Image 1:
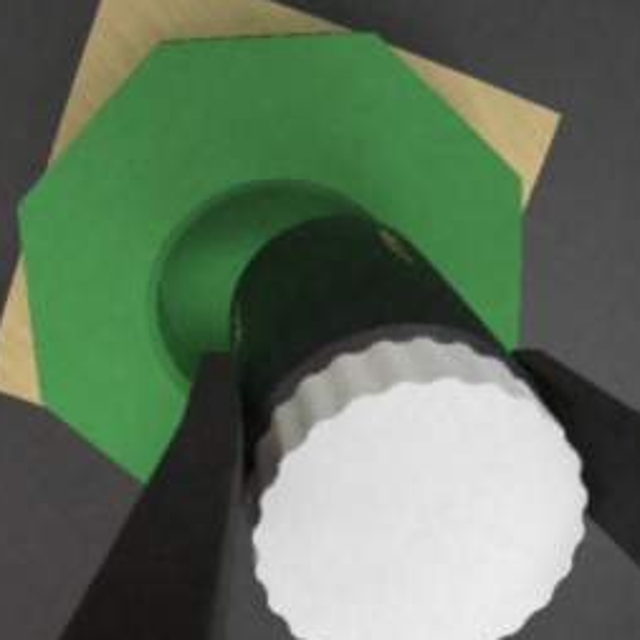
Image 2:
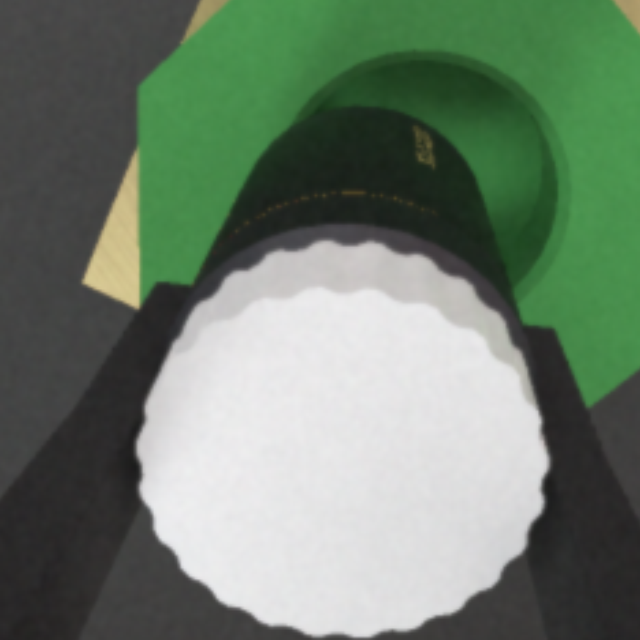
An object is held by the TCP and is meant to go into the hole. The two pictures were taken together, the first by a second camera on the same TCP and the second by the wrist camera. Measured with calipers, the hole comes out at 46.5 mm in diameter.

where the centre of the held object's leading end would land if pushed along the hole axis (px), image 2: (363, 204)
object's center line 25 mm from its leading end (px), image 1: (356, 368)
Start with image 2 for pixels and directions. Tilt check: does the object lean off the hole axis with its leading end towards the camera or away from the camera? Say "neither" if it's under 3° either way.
neither
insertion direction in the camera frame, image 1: [0.00, -0.27, 0.96]
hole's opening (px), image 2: (422, 200)
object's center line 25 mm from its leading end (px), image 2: (357, 281)
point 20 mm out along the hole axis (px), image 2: (426, 237)
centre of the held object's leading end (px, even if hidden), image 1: (335, 318)
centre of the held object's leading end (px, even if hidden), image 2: (361, 224)
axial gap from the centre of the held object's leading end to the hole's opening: 11.4 mm
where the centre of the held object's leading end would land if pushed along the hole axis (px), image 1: (327, 299)
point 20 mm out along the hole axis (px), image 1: (286, 344)
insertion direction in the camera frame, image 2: [0.02, -0.32, 0.95]
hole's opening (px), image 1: (277, 309)
